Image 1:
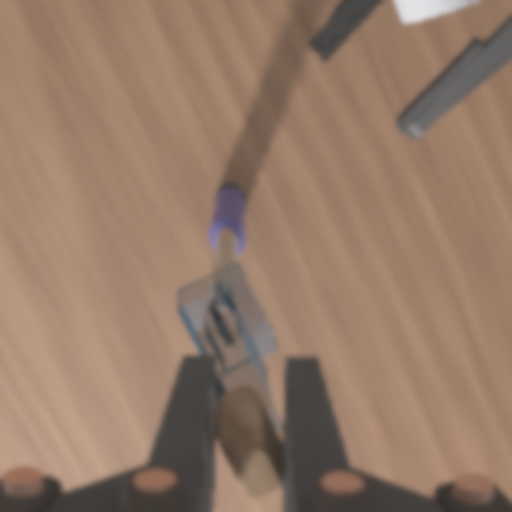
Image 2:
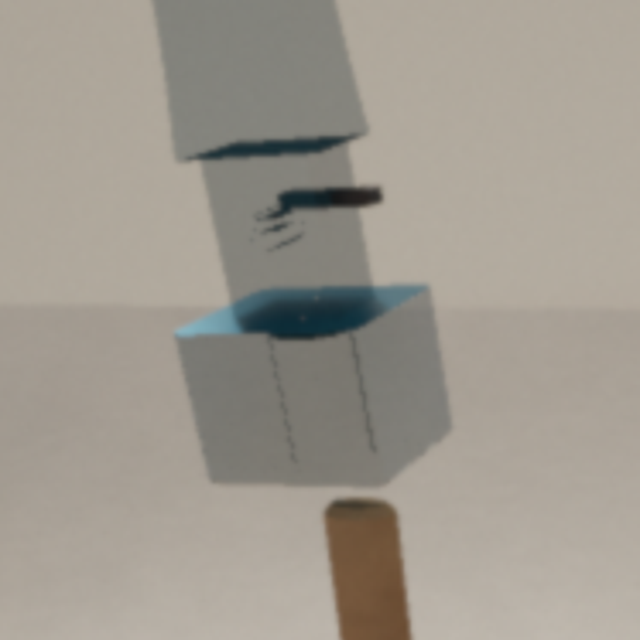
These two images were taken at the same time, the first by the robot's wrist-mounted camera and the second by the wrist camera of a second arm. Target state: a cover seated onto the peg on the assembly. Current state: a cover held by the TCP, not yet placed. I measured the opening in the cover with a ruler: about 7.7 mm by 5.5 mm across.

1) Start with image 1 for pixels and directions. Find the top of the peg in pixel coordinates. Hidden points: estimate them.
(221, 296)
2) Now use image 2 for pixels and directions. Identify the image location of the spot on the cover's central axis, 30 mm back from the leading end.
(265, 105)
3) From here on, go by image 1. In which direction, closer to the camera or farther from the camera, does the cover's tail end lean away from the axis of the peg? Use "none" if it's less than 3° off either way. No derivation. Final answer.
none
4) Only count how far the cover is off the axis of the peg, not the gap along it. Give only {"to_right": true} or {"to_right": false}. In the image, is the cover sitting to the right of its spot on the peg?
{"to_right": true}
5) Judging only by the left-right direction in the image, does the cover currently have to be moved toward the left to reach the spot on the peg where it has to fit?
Yes
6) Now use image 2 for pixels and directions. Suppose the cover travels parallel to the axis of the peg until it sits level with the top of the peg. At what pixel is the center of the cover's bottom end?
(340, 501)
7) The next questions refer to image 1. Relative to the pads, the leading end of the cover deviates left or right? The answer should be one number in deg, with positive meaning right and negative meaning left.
-5
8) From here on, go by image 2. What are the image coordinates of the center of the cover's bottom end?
(334, 456)
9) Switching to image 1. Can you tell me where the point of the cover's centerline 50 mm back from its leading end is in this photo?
(241, 395)
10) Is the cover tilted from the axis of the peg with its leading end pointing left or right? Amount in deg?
left, 5°
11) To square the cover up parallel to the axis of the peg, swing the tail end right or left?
left
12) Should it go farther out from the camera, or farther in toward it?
Farther in toward the camera, 1.7 mm.
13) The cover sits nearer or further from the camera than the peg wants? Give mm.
Further, 1.7 mm.
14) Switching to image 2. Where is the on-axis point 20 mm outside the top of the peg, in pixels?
(330, 277)
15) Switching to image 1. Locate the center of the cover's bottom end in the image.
(224, 310)
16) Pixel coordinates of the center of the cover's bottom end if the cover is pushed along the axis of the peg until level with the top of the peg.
(225, 304)
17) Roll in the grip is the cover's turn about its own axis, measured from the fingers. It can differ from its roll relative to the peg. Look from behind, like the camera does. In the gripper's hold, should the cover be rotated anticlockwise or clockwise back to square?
It should be rotated clockwise by 26 degrees.
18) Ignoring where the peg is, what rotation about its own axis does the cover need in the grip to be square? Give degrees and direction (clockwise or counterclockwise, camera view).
26° clockwise
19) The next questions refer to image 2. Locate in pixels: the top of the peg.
(358, 502)
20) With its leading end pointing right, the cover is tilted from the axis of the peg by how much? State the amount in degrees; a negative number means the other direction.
3
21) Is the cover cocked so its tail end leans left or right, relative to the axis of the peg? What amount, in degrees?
left, 3°
